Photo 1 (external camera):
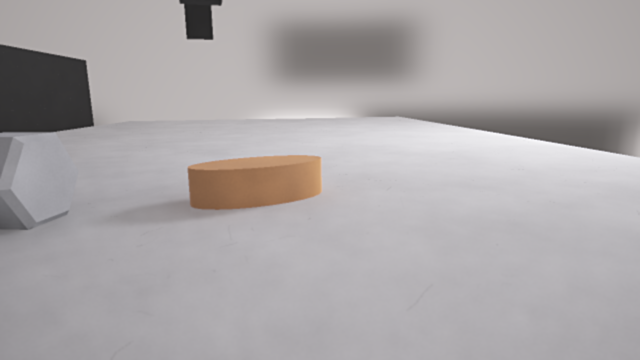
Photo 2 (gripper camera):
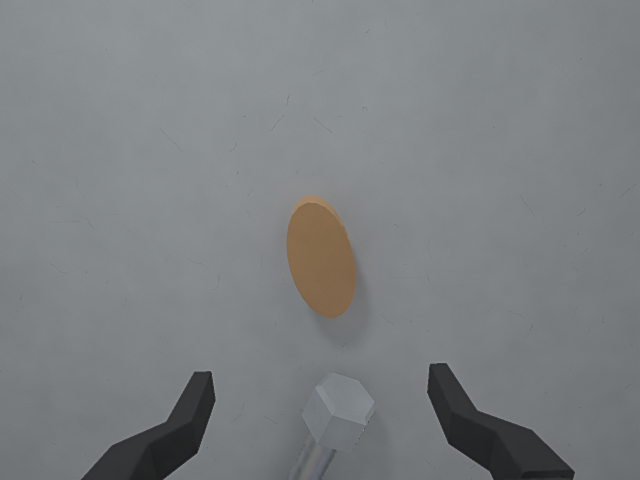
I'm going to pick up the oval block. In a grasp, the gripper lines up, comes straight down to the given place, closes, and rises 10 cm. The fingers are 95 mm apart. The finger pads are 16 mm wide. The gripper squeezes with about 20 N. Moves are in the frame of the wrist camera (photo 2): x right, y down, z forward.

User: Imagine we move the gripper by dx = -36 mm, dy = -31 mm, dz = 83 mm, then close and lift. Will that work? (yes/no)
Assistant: no

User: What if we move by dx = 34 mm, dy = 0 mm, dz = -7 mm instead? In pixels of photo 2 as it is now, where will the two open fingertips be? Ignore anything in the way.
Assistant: (289, 392) and (512, 385)
